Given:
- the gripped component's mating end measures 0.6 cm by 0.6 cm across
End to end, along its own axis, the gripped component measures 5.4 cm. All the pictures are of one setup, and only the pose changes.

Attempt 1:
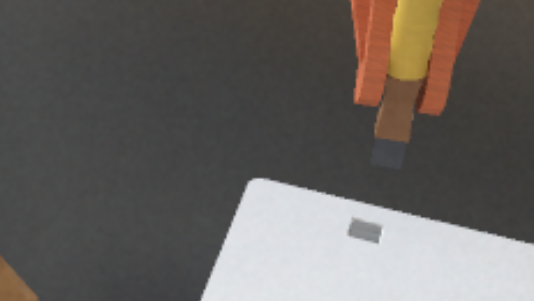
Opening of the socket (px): (365, 230)
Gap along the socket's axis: 17.9 mm

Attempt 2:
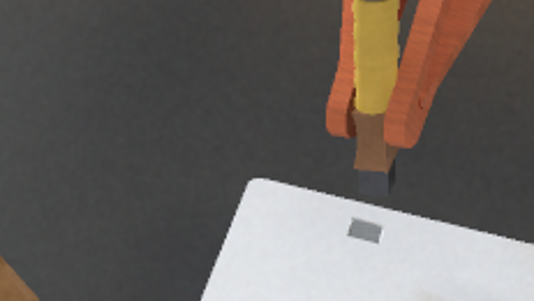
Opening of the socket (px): (365, 230)
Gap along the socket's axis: 12.3 mm

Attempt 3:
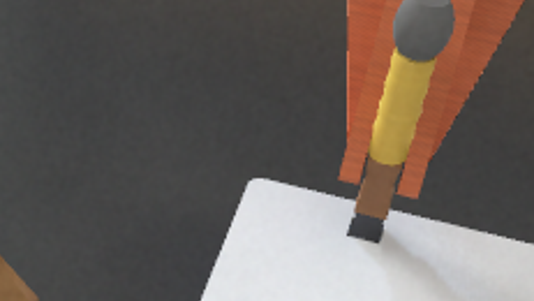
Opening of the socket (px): (365, 230)
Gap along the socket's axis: 0.1 mm

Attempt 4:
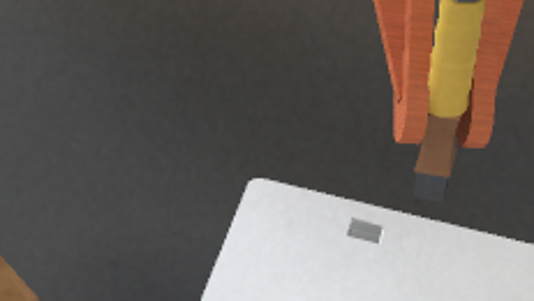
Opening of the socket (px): (365, 230)
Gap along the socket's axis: 13.2 mm

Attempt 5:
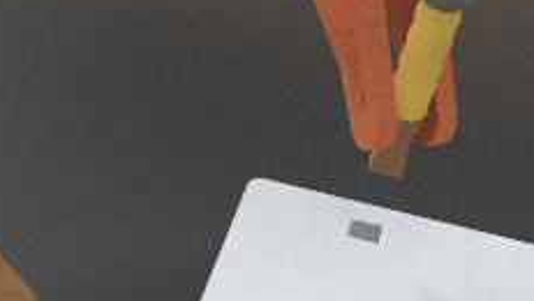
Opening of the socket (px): (365, 230)
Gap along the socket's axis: 11.8 mm

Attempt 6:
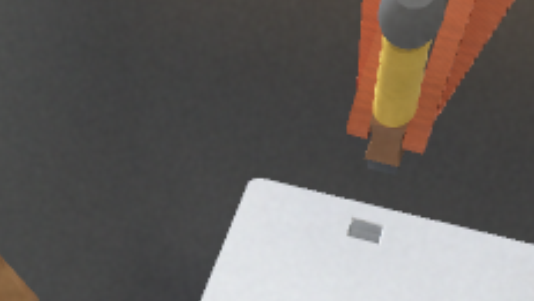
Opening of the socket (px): (365, 230)
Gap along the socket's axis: 17.0 mm

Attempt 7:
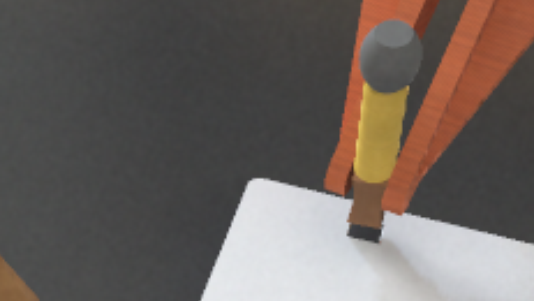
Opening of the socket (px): (365, 230)
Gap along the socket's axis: 1.1 mm

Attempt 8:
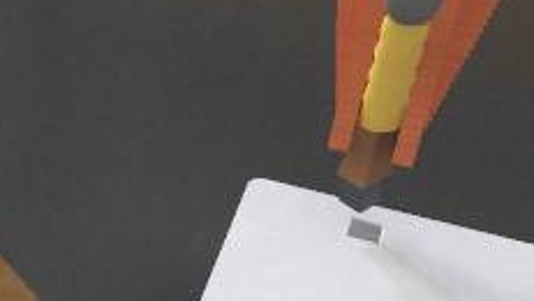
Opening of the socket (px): (365, 230)
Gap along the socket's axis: 5.4 mm
